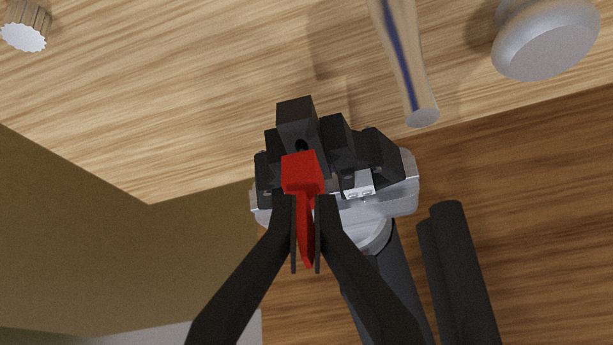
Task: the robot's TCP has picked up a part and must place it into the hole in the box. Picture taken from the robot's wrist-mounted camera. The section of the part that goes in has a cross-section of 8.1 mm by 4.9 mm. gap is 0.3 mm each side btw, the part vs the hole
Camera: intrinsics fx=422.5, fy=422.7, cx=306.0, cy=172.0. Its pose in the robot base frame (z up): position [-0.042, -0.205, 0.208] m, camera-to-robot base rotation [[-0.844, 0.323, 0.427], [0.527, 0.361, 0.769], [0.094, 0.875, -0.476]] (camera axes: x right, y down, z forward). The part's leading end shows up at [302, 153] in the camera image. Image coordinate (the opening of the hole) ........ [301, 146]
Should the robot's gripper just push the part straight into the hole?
Yes. It's lined up and straight, so guide it straight in.

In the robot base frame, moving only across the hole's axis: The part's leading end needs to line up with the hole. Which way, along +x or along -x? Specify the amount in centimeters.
+x, 0.02 cm

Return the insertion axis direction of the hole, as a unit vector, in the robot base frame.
[0.11, 0.28, -0.96]

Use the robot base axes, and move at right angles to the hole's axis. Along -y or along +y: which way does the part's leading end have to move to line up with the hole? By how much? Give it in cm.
-y, 0.01 cm

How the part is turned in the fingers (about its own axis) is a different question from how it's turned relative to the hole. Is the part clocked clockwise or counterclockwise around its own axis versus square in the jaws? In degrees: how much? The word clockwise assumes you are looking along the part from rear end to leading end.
Counterclockwise, 15 deg

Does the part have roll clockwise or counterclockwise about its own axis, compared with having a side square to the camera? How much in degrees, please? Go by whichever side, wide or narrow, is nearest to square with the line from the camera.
Counterclockwise, 14 deg

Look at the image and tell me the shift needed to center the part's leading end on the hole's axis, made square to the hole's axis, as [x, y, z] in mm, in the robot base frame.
[0.2, -0.1, 0.0]

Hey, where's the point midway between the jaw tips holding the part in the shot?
[305, 205]

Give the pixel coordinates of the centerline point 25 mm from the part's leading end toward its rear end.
[304, 196]

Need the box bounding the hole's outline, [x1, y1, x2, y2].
[295, 139, 308, 154]

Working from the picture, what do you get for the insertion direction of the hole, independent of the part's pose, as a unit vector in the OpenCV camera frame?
[-0.03, -0.70, 0.71]

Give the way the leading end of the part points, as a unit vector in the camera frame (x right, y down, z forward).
[-0.03, -0.70, 0.71]

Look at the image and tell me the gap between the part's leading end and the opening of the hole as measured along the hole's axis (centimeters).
0.42 cm

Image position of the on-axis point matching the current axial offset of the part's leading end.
[302, 153]

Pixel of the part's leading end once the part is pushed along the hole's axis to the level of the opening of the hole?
[302, 146]
